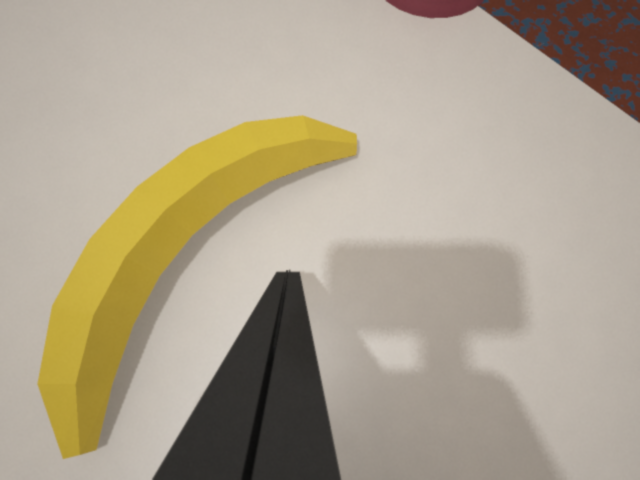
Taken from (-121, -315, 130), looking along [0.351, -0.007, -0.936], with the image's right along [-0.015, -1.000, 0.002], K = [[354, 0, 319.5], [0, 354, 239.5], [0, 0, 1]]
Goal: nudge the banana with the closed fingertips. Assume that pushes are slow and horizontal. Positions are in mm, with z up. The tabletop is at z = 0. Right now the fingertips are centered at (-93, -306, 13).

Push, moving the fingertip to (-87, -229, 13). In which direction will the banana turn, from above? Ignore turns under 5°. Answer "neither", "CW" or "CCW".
CW

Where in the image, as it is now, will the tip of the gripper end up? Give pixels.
(64, 270)

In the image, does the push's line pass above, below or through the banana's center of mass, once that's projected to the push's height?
Below it
